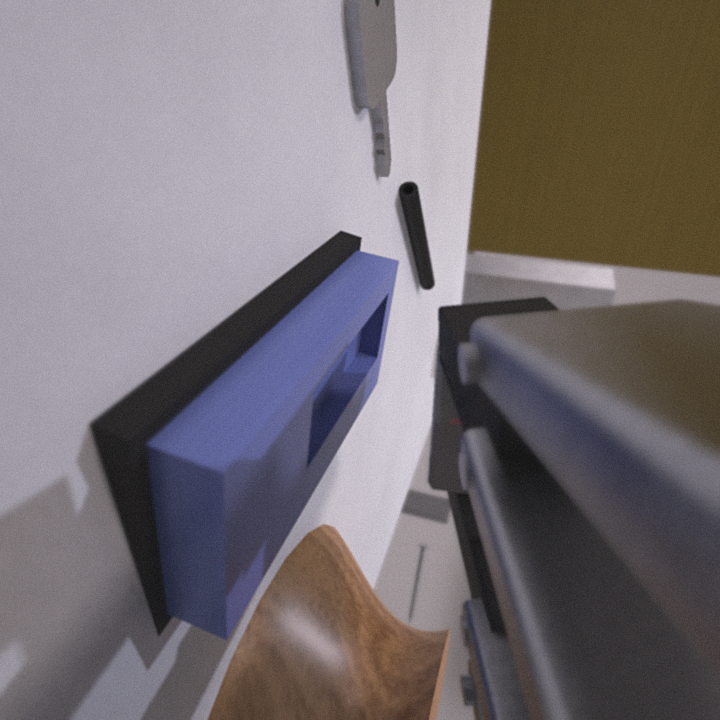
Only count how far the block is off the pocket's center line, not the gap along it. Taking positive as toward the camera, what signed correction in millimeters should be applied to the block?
+1.8 mm
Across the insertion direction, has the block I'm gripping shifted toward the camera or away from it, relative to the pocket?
It has shifted away from the camera.
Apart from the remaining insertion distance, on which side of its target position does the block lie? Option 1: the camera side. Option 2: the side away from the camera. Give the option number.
2
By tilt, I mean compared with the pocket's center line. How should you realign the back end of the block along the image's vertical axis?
Tilt it down
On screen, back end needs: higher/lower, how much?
Lower, 11°
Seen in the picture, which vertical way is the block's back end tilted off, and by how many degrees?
Up, 11°
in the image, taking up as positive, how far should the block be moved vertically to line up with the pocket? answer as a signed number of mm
-1.0 mm
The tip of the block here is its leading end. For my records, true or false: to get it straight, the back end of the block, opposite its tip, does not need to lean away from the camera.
True
